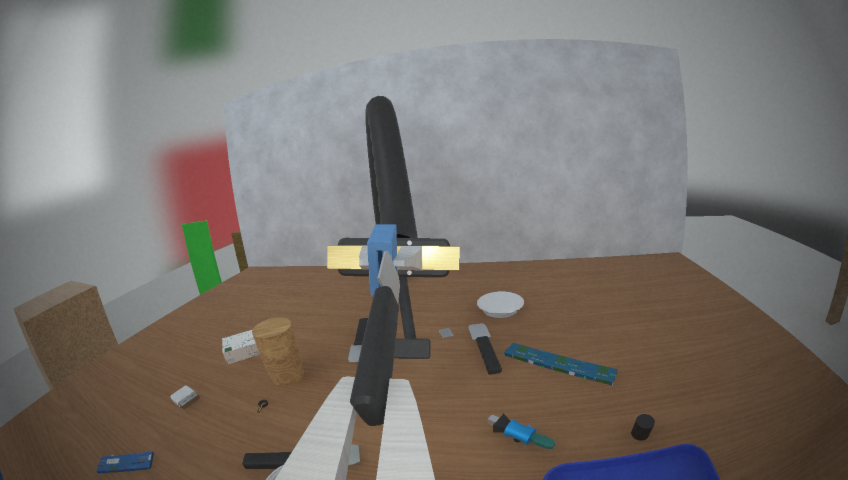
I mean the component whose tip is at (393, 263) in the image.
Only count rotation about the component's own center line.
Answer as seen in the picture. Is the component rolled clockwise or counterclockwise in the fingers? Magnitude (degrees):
counterclockwise, 18 deg
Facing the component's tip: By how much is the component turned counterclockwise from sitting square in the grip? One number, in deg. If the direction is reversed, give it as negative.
-18
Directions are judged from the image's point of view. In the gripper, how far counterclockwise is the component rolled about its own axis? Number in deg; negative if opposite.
18
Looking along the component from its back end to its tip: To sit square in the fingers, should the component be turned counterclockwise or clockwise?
clockwise
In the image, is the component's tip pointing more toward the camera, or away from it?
away
